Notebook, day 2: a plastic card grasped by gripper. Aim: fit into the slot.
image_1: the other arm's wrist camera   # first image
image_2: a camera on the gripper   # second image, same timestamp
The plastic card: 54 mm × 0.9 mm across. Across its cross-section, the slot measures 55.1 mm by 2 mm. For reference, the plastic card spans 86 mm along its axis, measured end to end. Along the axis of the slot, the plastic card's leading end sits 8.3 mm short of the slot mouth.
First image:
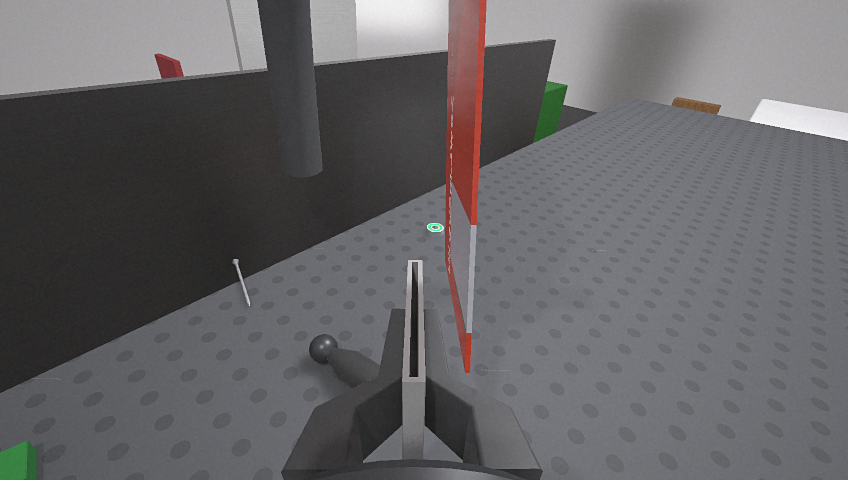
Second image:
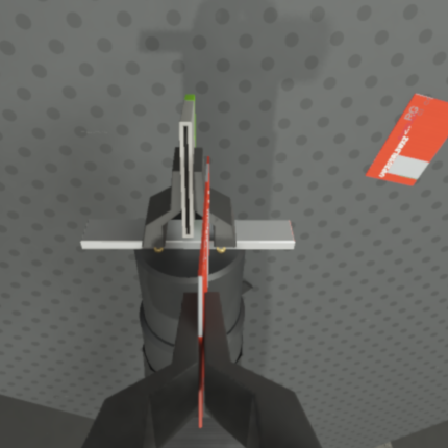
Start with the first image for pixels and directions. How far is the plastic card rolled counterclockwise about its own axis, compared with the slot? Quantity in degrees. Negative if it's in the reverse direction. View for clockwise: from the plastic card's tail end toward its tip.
0

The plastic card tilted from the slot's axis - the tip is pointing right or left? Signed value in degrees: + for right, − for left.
1

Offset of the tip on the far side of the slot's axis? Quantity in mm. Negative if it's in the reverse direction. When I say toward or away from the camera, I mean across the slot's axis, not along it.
-9.8

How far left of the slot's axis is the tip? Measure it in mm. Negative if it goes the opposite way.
-10.3

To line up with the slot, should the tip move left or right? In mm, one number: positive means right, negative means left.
-10.3

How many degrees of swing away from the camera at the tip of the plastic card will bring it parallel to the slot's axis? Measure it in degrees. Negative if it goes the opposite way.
3
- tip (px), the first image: x=453, y=300
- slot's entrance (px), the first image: x=414, y=305
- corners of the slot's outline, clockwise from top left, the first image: x=412, y=262, x=418, y=262, x=418, y=375, x=409, y=375
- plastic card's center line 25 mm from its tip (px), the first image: x=456, y=203
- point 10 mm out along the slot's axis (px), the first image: x=415, y=274
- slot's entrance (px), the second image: x=186, y=184
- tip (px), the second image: x=208, y=213
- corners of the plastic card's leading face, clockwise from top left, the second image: x=207, y=159, x=209, y=159, x=208, y=260, x=206, y=260
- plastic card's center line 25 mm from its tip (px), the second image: x=206, y=241
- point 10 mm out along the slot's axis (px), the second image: x=185, y=194
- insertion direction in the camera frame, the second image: [-0.05, -0.51, 0.86]
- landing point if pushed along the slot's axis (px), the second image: x=208, y=204
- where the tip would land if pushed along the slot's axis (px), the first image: x=452, y=328

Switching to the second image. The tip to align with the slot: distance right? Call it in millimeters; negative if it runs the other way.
-10.3

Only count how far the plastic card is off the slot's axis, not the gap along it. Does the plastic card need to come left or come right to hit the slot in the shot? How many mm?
Left, 10.3 mm
